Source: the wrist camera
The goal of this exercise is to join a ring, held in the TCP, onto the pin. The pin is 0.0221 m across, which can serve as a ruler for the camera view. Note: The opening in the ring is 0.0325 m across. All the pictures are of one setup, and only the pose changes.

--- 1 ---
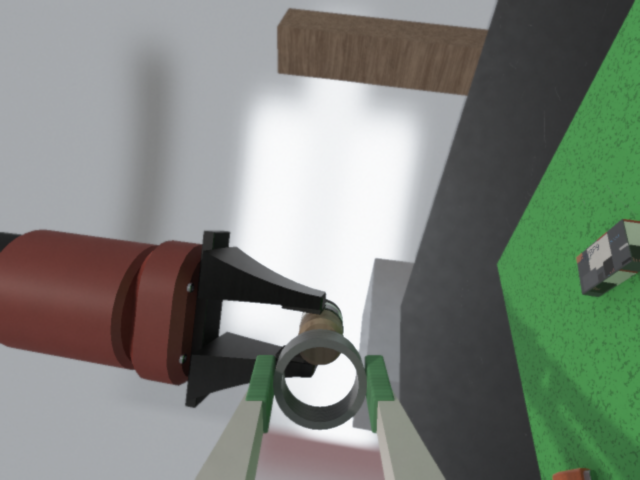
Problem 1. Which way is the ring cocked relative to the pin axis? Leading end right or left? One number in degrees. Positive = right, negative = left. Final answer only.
-1
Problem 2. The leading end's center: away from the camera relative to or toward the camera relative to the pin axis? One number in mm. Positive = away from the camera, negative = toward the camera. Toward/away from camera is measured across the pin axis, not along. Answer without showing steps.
13
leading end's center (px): (319, 371)

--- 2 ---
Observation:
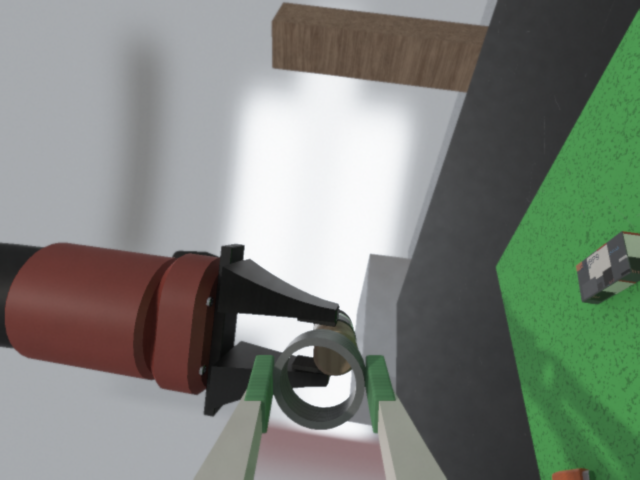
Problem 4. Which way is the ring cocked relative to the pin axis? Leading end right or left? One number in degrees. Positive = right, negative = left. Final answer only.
8
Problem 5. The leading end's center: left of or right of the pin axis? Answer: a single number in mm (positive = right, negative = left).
-7
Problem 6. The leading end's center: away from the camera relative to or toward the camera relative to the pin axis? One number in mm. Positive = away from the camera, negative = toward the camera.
5
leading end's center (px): (322, 371)

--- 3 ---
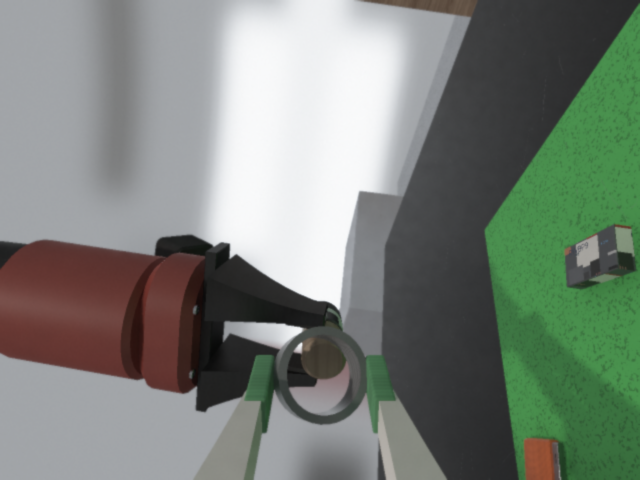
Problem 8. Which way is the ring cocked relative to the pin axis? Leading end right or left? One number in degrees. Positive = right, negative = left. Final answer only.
-16
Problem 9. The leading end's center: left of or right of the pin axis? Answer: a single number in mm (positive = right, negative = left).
-4
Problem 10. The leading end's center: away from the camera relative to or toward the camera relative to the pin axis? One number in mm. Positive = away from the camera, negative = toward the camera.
0
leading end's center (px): (315, 374)

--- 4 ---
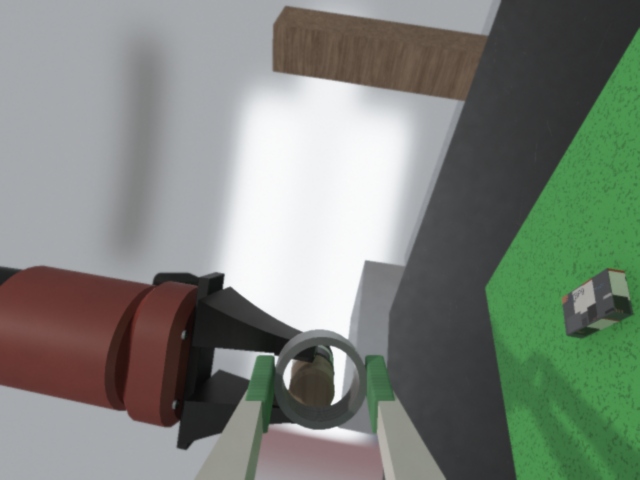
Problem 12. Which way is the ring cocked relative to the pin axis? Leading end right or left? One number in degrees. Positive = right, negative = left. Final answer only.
-4
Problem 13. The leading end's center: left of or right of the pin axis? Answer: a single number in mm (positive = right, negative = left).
3
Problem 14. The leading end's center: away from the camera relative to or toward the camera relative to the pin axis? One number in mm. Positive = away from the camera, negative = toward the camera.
-12
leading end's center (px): (318, 371)

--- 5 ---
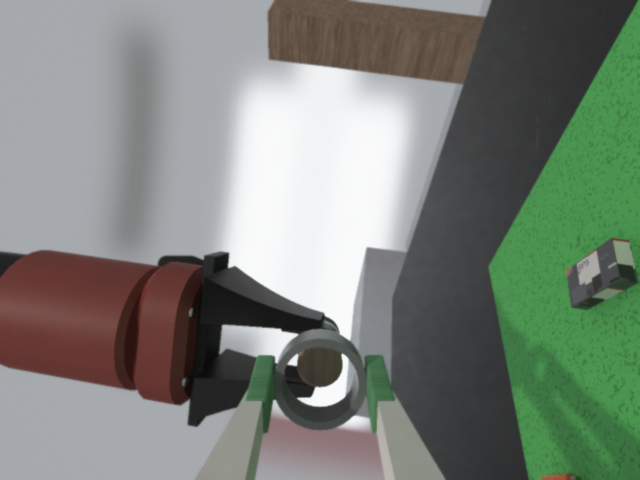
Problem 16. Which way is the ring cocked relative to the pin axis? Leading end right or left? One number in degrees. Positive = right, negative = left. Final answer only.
0
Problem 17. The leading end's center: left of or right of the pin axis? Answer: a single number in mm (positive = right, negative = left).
0
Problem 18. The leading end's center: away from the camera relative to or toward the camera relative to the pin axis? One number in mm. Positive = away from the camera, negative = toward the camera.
0
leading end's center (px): (319, 371)

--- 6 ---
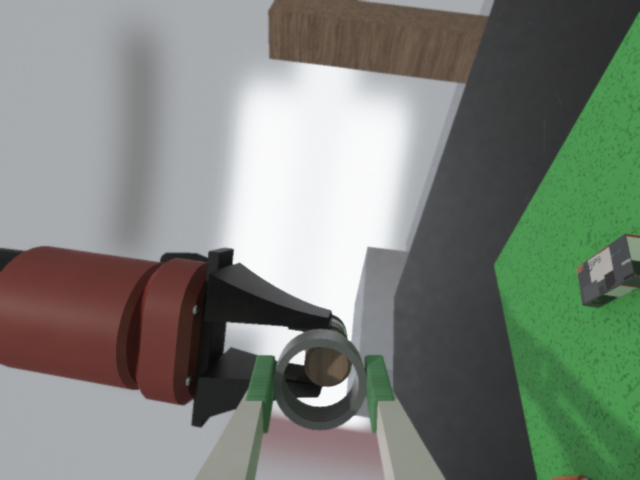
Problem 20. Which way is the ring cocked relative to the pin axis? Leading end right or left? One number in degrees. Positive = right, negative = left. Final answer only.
0
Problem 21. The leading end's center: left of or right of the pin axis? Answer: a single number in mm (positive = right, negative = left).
-4
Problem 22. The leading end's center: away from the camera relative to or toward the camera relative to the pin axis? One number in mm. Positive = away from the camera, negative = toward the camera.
3
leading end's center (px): (319, 371)

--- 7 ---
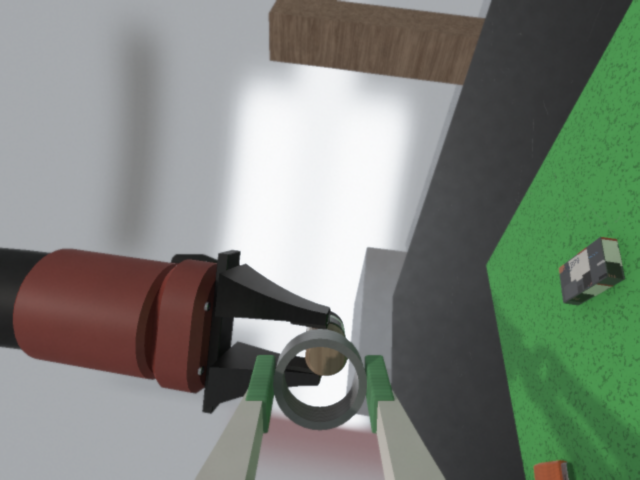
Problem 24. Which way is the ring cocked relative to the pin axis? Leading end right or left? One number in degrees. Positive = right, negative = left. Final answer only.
0
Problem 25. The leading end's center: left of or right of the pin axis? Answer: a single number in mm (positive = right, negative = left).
-3
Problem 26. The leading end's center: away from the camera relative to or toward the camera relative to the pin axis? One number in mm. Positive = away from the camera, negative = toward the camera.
0
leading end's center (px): (319, 371)

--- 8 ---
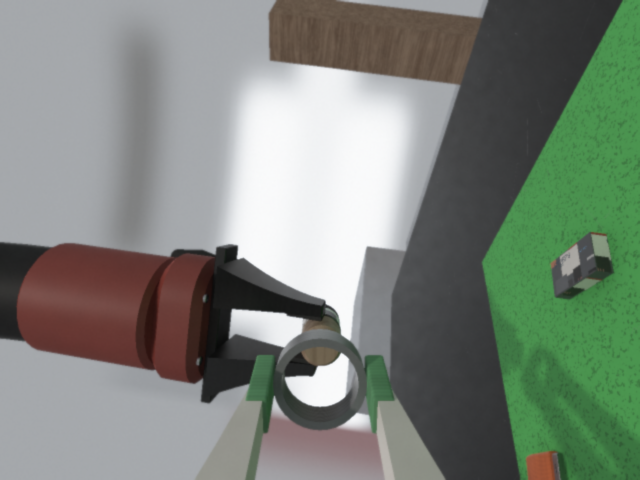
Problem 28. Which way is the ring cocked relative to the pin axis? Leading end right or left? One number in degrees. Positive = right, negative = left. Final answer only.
0
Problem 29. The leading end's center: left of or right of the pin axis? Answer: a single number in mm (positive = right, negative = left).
-1
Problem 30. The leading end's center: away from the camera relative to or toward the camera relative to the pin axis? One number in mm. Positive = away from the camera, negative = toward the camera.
2
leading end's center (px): (320, 371)
